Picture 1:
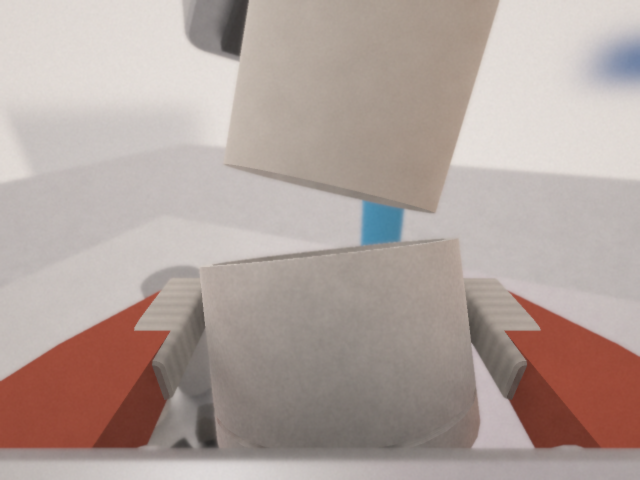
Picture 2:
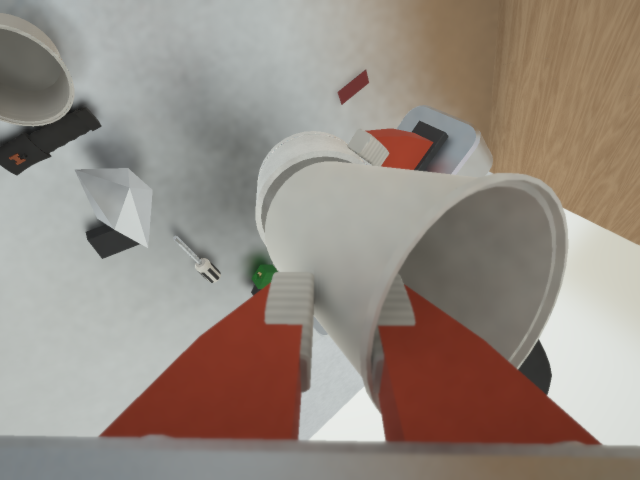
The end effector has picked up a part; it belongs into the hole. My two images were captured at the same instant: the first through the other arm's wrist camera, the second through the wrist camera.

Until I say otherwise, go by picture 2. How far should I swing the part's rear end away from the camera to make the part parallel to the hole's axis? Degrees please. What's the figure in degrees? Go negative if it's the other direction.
+6
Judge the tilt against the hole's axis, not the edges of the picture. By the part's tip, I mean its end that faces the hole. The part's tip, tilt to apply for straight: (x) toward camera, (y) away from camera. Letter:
x
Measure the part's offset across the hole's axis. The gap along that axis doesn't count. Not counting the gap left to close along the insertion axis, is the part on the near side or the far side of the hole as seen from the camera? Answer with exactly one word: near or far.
near
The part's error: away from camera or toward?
Toward the camera.
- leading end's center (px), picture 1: (329, 190)
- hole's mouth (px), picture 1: (327, 251)
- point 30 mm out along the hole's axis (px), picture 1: (314, 131)
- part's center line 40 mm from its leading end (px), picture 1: (367, 23)
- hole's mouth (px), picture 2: (322, 216)
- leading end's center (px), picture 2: (327, 227)
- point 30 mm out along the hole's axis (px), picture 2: (334, 252)
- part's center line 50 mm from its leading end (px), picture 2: (412, 275)
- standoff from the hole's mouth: 15 mm
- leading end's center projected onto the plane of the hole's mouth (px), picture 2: (321, 210)
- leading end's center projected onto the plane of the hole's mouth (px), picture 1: (335, 250)
